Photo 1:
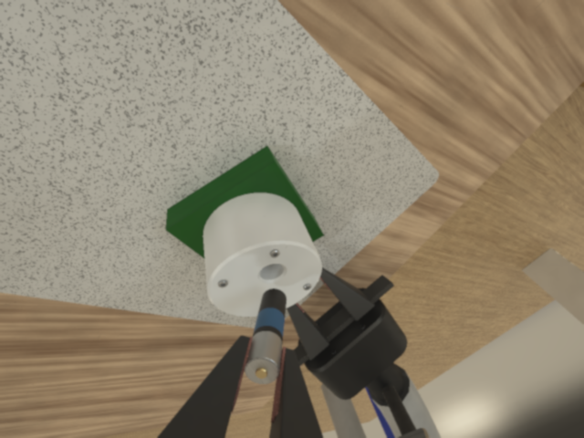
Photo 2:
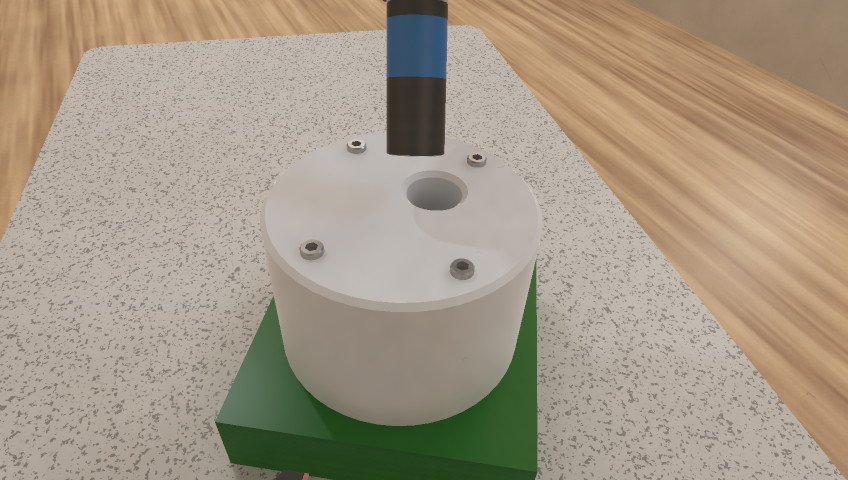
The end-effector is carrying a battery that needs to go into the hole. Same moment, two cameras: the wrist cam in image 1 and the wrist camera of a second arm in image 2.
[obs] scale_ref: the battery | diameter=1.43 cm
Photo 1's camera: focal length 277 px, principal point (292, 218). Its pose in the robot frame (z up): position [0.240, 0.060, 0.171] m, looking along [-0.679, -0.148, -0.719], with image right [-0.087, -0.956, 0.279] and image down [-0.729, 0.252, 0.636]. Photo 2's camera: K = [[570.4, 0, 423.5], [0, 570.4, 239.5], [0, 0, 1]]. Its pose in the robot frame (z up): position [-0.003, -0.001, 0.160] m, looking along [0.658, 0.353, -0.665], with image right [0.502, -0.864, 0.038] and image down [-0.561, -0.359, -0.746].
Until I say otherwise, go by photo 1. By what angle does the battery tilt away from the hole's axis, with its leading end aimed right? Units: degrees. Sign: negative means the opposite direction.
14.4

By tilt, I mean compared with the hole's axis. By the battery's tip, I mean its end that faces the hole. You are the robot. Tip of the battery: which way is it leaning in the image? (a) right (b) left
a

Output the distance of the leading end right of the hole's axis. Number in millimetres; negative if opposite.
-3

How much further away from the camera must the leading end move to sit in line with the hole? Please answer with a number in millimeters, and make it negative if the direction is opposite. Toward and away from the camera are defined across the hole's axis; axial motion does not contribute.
-6

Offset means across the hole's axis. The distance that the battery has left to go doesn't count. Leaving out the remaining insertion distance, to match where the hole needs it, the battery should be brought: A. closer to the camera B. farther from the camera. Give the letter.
A

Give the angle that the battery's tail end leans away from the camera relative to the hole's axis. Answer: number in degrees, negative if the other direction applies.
-25.9

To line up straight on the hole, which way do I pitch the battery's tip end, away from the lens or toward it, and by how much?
Toward the lens, 25.9°
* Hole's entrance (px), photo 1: (272, 273)
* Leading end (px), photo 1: (274, 298)
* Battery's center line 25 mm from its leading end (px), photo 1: (269, 328)
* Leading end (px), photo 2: (415, 154)
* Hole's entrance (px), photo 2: (434, 189)
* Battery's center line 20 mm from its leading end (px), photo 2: (416, 69)
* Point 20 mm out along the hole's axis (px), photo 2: (438, 123)
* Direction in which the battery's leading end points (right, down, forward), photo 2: [-0.02, 0.98, 0.21]
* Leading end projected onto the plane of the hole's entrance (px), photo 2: (414, 197)
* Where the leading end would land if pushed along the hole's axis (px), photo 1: (269, 280)

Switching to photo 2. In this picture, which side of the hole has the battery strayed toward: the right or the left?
It has strayed toward the left.

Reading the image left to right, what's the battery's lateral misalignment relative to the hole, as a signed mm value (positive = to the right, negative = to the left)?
-5 mm

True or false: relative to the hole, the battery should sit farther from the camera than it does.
True

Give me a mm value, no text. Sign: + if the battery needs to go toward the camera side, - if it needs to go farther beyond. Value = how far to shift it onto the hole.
-4
